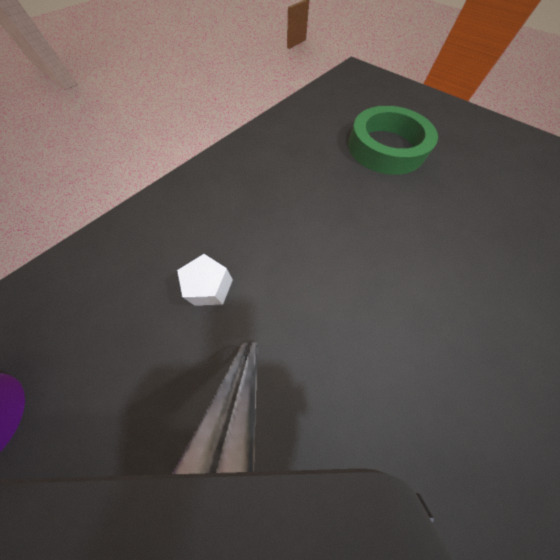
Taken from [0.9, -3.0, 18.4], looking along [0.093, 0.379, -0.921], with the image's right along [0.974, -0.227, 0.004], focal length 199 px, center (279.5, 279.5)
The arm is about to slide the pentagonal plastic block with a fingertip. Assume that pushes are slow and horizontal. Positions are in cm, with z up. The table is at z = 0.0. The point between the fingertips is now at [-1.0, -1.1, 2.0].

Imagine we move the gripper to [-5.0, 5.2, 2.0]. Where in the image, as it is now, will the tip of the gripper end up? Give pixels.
[193, 283]

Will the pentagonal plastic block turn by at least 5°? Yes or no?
Yes

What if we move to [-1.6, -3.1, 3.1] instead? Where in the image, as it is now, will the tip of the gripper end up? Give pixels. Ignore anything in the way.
[244, 374]

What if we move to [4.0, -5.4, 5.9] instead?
[344, 395]

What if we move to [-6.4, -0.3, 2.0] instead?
[180, 350]

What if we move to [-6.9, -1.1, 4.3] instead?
[157, 363]

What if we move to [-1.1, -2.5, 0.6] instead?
[254, 363]

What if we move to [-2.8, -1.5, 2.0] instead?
[228, 354]
